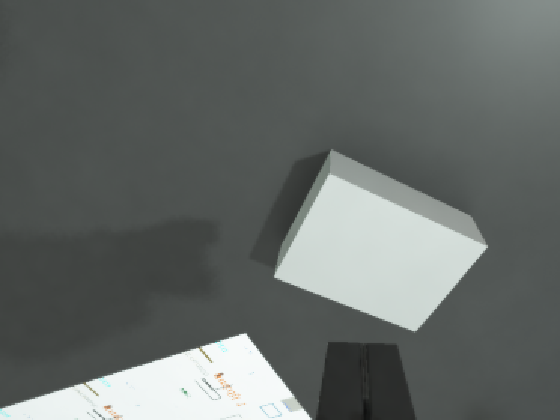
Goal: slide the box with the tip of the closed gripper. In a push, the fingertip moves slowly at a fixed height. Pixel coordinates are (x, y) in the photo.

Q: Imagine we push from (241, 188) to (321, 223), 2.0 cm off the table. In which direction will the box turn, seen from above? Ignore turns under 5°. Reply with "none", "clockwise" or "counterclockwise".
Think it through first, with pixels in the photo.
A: In the photo, it goes mostly right.
The center of mass is at (375, 245). Projected to the push's height, it's at (376, 249).
The push's line passes through the center of mass.
Pushing right, through the center of mass, slides it with almost no turn.
Answer: none
